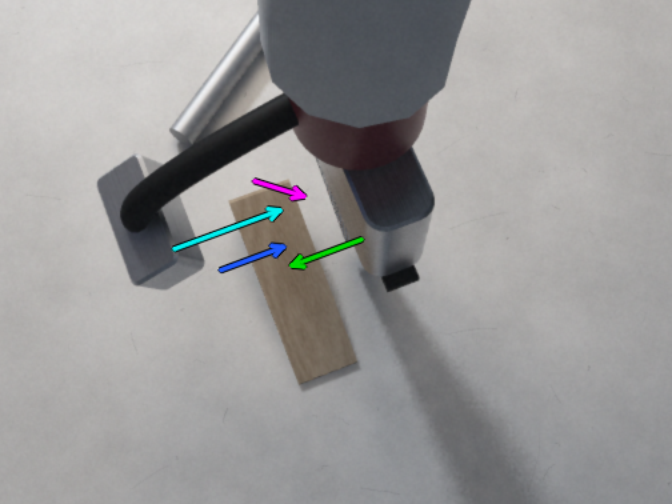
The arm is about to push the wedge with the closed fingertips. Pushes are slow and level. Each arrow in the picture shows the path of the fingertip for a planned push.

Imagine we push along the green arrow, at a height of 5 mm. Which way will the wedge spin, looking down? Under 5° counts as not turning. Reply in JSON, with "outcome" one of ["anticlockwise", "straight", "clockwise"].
{"outcome": "straight"}
